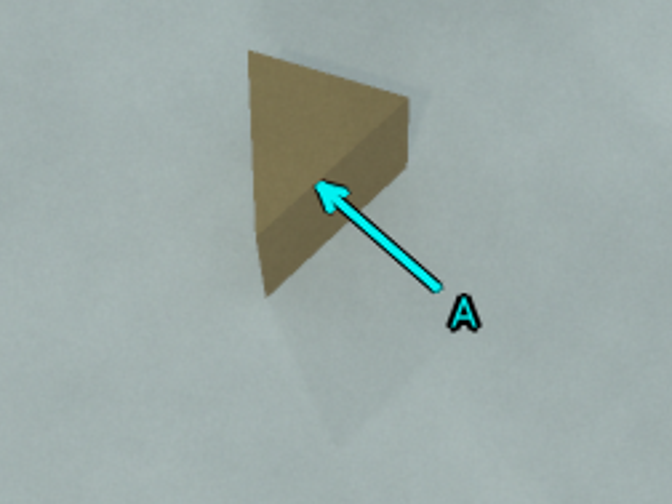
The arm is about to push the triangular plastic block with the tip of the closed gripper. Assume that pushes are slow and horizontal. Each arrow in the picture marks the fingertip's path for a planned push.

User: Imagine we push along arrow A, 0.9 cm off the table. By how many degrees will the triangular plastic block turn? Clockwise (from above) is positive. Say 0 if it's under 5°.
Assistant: 0
